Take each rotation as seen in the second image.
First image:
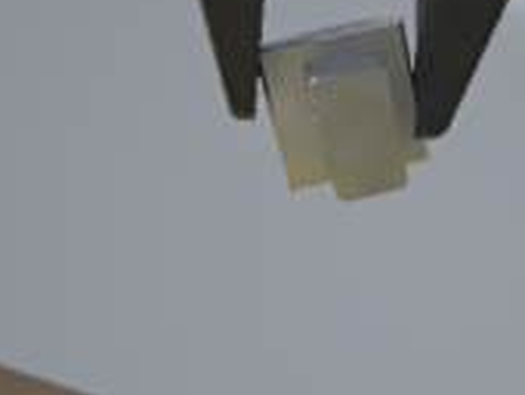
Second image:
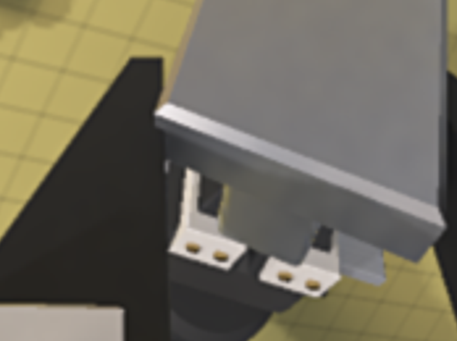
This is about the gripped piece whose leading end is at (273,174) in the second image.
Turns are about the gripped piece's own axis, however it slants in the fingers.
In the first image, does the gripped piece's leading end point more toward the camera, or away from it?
toward
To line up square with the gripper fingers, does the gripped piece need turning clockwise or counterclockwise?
counterclockwise
